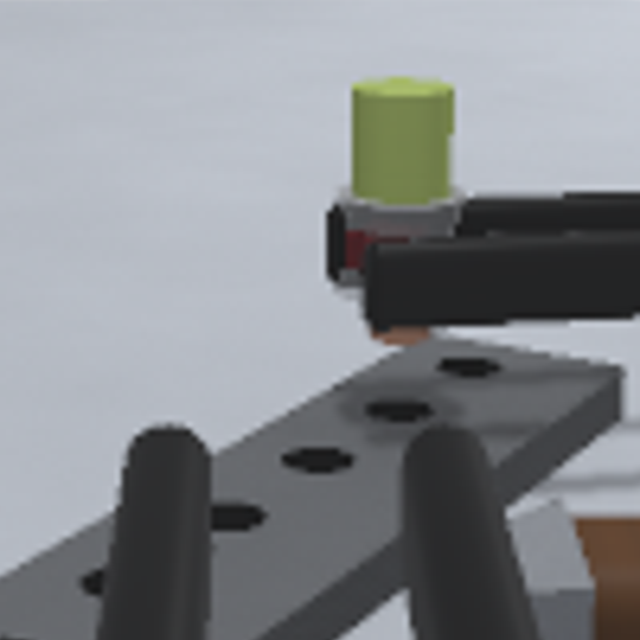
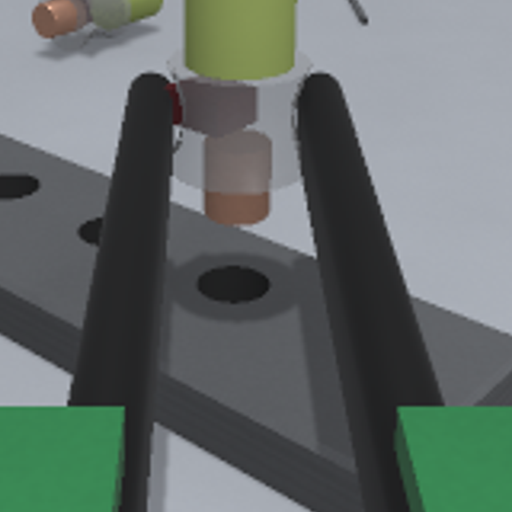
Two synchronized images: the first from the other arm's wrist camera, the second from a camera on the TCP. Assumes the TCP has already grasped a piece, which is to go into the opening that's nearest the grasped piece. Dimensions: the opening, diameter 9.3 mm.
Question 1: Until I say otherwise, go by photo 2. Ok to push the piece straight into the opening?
Yes. It's lined up and straight, so push it straight in.
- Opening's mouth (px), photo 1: [398, 410]
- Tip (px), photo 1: [399, 336]
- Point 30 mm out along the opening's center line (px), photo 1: [403, 188]
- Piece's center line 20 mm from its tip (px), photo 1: [401, 187]
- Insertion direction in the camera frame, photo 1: [0.00, 0.93, 0.37]
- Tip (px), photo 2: [236, 212]
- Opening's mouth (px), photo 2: [233, 284]
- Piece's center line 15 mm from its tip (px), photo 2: [238, 96]
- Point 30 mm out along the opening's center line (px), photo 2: [235, 56]
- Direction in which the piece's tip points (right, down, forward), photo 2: [0.00, 0.93, 0.36]
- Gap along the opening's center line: 10.0 mm
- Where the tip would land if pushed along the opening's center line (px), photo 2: [236, 284]
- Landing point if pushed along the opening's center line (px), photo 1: [398, 409]
